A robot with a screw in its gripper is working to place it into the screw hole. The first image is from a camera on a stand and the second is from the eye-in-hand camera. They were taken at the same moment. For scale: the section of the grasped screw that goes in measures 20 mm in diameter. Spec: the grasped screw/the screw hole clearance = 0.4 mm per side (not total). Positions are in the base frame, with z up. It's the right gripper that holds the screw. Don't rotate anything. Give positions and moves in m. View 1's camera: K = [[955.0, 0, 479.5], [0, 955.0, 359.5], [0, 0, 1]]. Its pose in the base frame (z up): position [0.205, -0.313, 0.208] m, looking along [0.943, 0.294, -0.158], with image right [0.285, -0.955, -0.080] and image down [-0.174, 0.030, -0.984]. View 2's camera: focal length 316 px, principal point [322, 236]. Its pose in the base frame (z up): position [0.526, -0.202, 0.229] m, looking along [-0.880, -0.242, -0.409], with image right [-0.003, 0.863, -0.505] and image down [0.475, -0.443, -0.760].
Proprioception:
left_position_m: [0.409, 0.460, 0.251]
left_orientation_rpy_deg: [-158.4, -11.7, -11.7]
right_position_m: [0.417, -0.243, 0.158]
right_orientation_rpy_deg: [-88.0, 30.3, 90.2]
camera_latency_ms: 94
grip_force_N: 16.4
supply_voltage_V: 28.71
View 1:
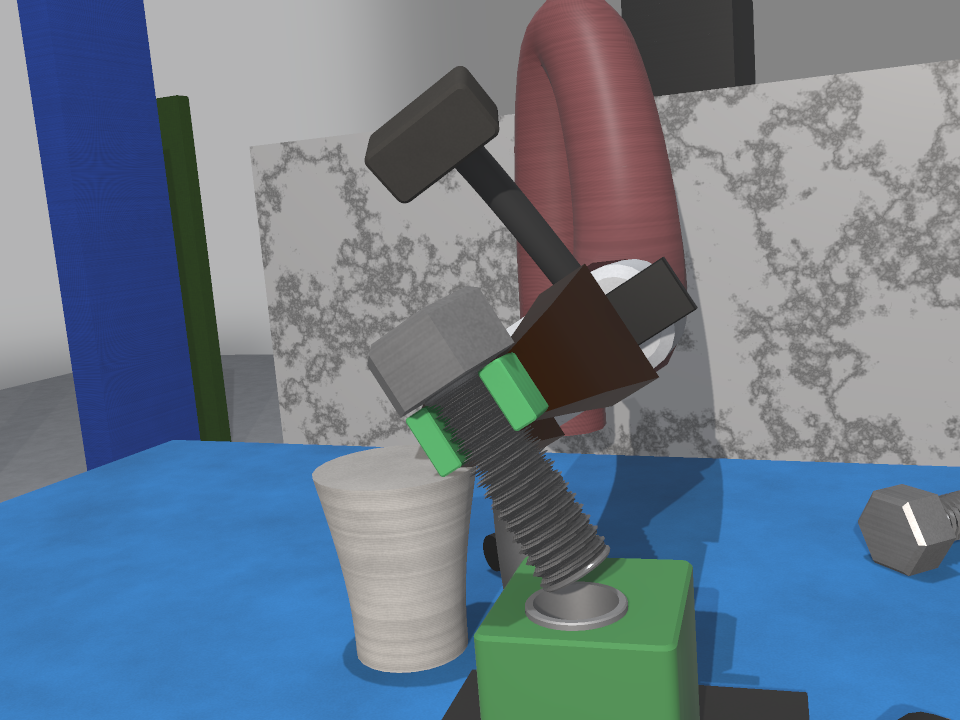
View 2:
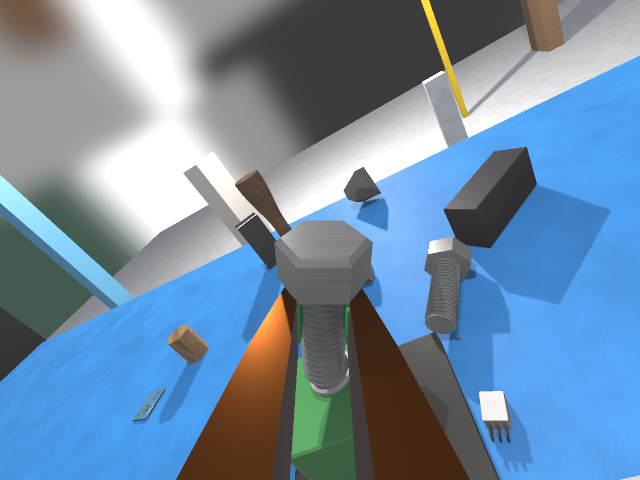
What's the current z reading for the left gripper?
0.251 m
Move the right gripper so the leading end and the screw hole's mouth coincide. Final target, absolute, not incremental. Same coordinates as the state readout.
[0.413, -0.243, 0.152]
